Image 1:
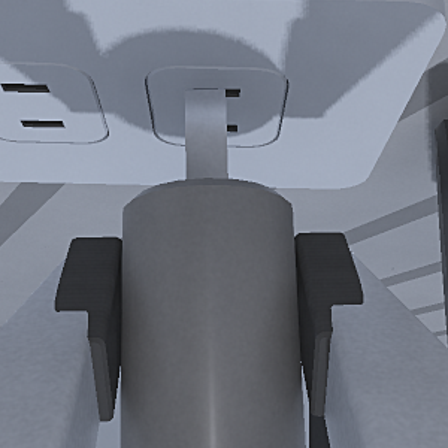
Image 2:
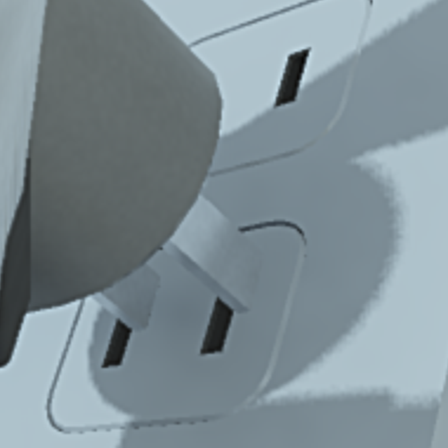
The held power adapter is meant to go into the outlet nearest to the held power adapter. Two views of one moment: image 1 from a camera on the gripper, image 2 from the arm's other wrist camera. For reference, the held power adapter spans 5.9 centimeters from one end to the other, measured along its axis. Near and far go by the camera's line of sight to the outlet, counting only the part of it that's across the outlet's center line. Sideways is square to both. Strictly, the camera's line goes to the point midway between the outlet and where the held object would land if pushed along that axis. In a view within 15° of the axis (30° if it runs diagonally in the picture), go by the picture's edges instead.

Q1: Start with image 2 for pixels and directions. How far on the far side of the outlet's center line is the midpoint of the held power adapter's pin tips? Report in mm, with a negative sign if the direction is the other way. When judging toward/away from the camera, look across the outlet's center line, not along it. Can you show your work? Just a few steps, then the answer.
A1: Image 2: leading end at (199, 296), outlet at (168, 329)
Image 1: leading end at (205, 108), outlet at (216, 111)
Let g be the gap along the axis, d the offset away from image 2's camera, and s the offset downward in image 2
s ≈ -4.4 mm
In image 2 it looks 0.0 mm out along the axis: 0.78 g + 0.63 d + 0.01 s = 0.0
In image 1 it looks -1.8 mm across the axis (right is positive): -0.64 d + 0.77 s = -1.8
Solving: g = 2.1 mm, d = -2.5 mm
Answer: -2.5
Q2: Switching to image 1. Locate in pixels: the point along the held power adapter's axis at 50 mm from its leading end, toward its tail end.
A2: (212, 421)
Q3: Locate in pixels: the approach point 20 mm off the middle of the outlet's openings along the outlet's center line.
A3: (214, 221)
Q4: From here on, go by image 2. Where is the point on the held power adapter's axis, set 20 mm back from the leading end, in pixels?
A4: (68, 183)
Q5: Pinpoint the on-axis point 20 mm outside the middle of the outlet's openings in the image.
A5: (45, 214)
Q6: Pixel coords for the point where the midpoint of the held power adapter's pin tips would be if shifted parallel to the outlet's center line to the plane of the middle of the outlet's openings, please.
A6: (211, 307)
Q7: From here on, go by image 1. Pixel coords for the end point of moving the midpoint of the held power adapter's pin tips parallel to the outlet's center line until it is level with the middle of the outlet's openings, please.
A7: (205, 97)
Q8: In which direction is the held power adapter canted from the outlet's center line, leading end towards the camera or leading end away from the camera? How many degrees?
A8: towards, 1°
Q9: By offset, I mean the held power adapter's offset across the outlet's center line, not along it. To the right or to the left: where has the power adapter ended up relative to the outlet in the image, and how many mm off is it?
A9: To the left, 1.9 mm
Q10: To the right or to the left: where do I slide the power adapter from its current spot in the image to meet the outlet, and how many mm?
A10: To the right, 1.9 mm
